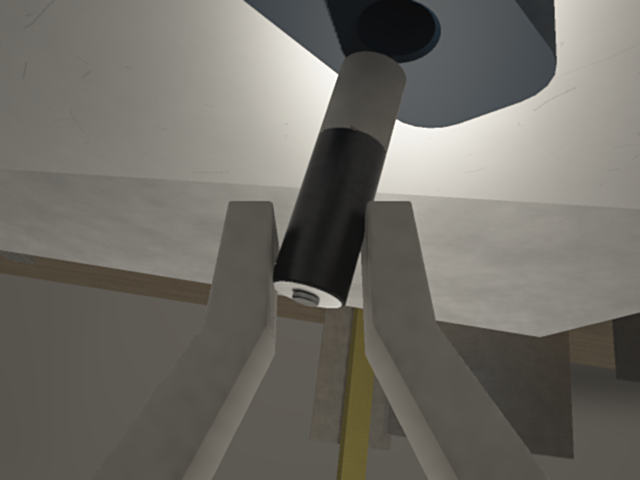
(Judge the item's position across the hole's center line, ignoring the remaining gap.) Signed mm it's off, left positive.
4 mm
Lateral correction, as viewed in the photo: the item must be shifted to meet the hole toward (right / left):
Right
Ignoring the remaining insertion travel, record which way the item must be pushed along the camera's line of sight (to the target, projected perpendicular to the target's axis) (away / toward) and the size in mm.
Toward, 8 mm
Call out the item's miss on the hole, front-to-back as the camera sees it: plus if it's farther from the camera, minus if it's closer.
+8 mm
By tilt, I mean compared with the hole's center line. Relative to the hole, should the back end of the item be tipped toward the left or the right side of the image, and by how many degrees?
Toward the right side, 9 degrees
